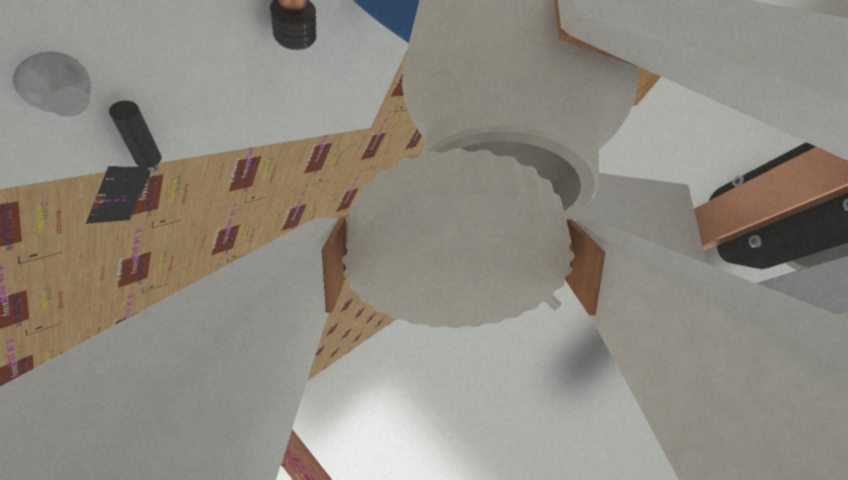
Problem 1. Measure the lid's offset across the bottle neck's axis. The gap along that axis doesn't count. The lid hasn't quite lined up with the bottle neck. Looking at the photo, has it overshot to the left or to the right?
It has overshot to the left.
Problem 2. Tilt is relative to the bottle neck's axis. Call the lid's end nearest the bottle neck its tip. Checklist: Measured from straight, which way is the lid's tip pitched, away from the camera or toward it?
The tip is pitched 12° away from the camera.
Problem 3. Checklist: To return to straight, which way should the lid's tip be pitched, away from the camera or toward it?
The tip should be pitched 12° toward the camera.
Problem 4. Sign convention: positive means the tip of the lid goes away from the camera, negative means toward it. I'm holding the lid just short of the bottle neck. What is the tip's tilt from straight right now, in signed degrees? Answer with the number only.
12
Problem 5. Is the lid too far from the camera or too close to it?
Too close to the camera, by 2 mm.
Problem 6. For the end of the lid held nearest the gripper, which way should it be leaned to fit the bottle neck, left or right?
left
